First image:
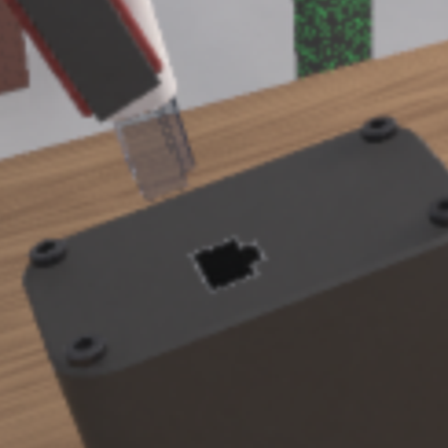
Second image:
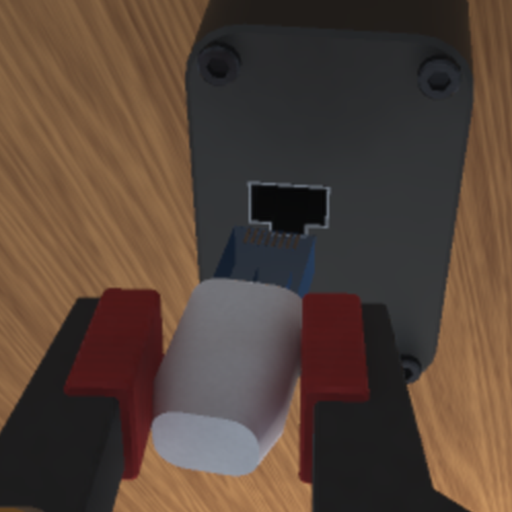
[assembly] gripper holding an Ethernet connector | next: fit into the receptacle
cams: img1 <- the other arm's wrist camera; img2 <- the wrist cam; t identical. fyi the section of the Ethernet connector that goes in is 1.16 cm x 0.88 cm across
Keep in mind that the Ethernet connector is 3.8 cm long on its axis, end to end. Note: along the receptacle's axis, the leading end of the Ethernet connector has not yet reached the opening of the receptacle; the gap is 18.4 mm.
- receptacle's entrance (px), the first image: (223, 264)
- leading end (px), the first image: (157, 174)
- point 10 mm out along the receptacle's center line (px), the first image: (206, 209)
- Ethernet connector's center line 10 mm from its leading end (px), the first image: (139, 119)
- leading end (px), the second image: (275, 248)
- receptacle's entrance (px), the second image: (288, 205)
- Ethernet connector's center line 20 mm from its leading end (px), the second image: (242, 340)
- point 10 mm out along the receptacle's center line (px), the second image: (282, 242)
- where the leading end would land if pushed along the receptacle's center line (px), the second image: (287, 177)
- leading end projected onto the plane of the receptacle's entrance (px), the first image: (191, 277)
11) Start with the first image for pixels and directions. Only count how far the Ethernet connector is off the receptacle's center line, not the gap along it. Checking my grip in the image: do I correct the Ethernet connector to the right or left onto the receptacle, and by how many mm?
Right, 5.2 mm
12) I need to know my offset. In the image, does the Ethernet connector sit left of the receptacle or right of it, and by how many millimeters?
Left of it, 5.2 mm
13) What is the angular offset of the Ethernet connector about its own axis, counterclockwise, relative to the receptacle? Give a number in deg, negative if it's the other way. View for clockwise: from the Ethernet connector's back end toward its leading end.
0.0
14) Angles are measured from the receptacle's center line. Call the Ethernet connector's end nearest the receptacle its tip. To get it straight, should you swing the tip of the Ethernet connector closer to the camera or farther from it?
closer
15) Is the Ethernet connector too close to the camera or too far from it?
Too close
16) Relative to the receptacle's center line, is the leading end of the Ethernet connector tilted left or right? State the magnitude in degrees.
0.2 degrees left
